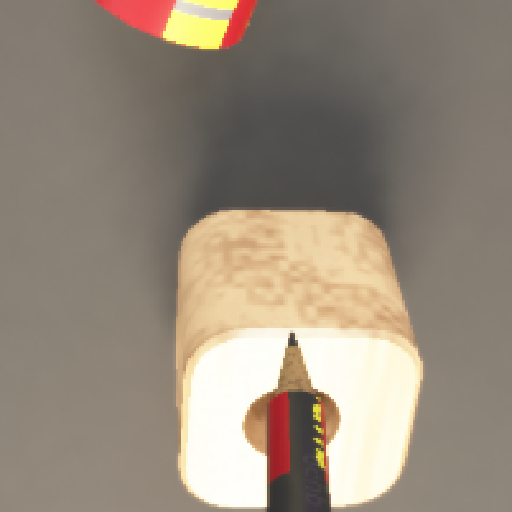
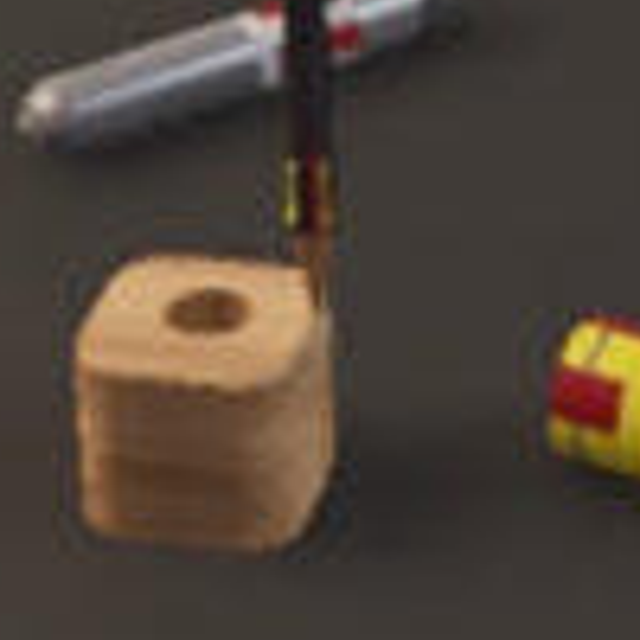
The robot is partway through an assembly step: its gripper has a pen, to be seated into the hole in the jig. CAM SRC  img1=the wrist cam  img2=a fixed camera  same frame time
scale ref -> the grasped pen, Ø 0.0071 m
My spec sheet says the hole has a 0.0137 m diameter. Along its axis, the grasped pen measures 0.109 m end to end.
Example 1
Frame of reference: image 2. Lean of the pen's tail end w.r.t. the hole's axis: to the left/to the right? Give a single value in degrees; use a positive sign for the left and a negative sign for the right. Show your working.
Leading end at [315, 316]
30 mm back along its center line: [309, 129]
If it were straight, that would be at [308, 137]
The difference has a component of 1.6 px to the right
At about 6.99 px/mm, that's 1.6 / 6.99 = 0.2 mm
Its tail end leans asin(0.2 / 30) = 0° that way
=> 0

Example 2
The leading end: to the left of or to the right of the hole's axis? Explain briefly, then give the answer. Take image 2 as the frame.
Leading end at [315, 316], hole at [208, 312]
Gap along the axis ≈ 0.2 mm
Pushed straight in, it lands at [315, 317]
Its miss has a component of 106.2 px to the right
Scale that way ≈ 6.86 px/mm
Offset = 106.2 / 6.86 = 15.5 mm
=> right

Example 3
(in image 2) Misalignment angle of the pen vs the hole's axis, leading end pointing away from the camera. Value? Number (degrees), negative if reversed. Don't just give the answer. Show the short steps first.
If it were straight, the pen would be seen about 58° from end-on
It's seen about 63° from end-on
Its tail end leans 63 - 58 = 5° further from the camera, so its leading end points nearer to the camera
=> -5

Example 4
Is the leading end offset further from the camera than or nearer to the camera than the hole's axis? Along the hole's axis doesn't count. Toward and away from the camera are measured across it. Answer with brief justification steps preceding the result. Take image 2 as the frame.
Image 2: leading end at [315, 316], hole at [208, 312]
Image 1: leading end at [292, 333], hole at [291, 423]
Let g be the gap along the axis, d the offset away from image 2's camera, and s the offset to the right in image 2
s ≈ 15.5 mm
In image 2 it looks -1.7 mm out along the axis: 0.85 g + 0.52 d - 0.01 s = -1.7
In image 1 it looks 1.7 mm across the axis (right is positive): -0.99 d - 0.1 s = 1.7
Solving: g = 0.2 mm, d = -3.3 mm
=> nearer
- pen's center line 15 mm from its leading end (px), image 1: [295, 414]
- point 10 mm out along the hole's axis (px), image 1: [299, 476]
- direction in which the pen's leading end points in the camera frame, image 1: [-0.03, -0.59, 0.81]
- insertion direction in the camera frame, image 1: [-0.11, -0.58, 0.81]
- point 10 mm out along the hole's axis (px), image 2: [205, 253]
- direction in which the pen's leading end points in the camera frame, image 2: [0.00, 0.95, 0.33]
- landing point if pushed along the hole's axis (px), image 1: [292, 332]

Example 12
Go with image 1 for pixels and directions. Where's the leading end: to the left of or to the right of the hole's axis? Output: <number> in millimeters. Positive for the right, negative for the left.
+1.9
